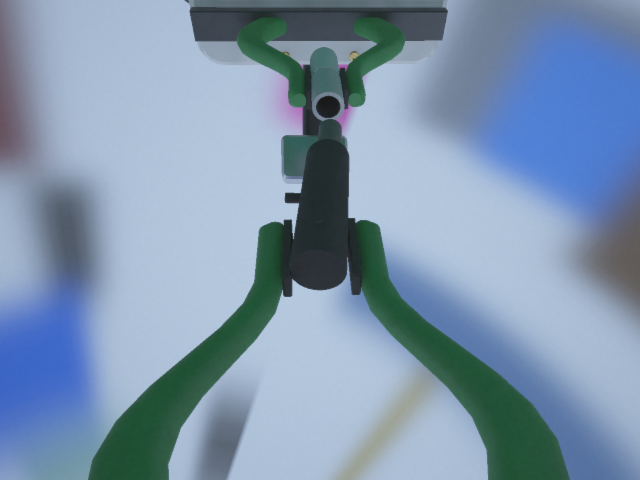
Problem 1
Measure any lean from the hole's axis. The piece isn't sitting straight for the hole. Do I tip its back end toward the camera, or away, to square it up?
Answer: Away

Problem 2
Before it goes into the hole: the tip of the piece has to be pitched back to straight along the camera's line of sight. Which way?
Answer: Toward the lens

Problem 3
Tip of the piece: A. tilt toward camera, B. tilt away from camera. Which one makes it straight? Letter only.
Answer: A

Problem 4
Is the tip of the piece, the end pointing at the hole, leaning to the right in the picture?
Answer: Yes

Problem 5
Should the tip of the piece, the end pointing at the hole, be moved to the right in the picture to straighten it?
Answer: No

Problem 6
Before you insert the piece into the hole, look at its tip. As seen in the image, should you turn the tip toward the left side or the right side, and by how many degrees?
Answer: The left side, 5 degrees

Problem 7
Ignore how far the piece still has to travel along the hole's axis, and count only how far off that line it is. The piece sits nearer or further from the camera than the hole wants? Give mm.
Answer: Further, 2.2 mm.
